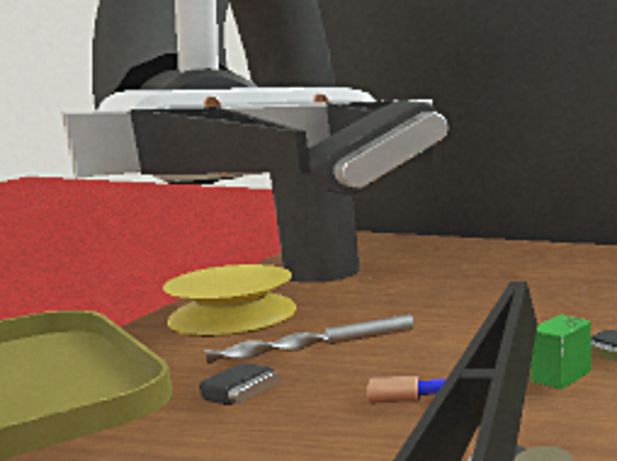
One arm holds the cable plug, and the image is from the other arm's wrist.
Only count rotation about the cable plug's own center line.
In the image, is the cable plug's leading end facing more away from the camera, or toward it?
Toward

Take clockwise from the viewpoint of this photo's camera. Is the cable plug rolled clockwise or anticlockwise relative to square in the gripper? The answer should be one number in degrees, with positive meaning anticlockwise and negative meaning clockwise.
25
